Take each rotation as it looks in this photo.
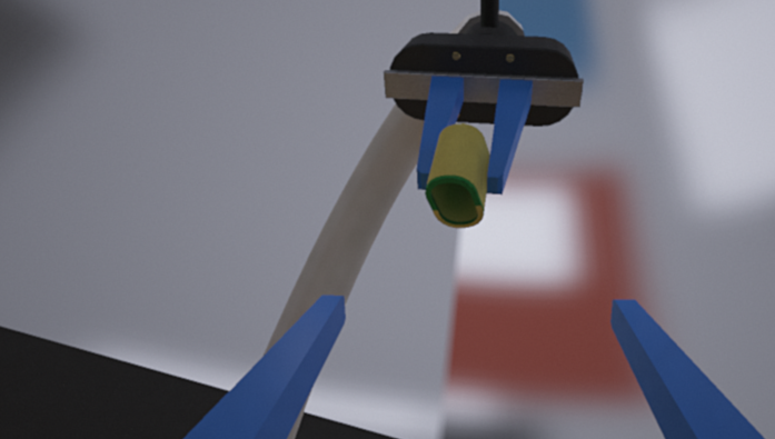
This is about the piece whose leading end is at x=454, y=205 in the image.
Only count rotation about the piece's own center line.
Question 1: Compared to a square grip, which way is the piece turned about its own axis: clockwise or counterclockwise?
counterclockwise
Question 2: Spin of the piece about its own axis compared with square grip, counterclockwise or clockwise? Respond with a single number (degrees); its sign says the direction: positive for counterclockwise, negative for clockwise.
15
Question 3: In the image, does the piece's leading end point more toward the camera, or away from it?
toward
